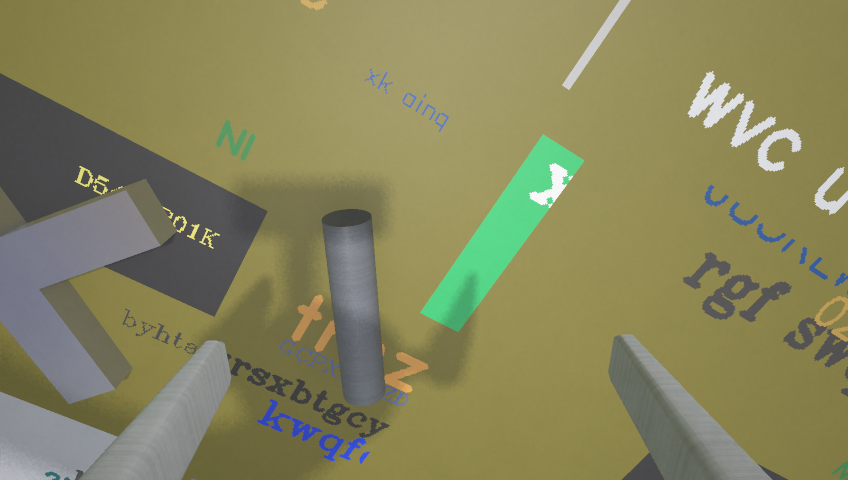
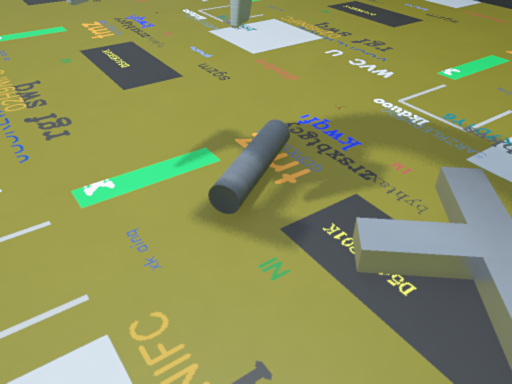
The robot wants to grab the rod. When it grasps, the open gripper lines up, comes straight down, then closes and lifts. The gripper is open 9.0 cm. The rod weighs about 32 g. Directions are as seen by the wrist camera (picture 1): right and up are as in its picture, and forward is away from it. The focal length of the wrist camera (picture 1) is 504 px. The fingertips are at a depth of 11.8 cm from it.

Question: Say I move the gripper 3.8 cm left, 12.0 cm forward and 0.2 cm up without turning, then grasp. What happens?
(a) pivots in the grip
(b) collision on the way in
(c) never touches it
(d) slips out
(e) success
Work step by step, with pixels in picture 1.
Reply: Open fingertips: (245, 295) and (436, 293)
Their height above the table: 1.0 cm
Way in: clear.
The fingers overlap it by 1.2 cm from their tips.
Width at the pads: 2.2 cm
Once gripped, the pads press on it head-on.
Weight: about 32 g
Center of mass: (356, 311), 0.9 cm horizontally from the middle of where it's gripped
The pads can hold that.
Answer: e
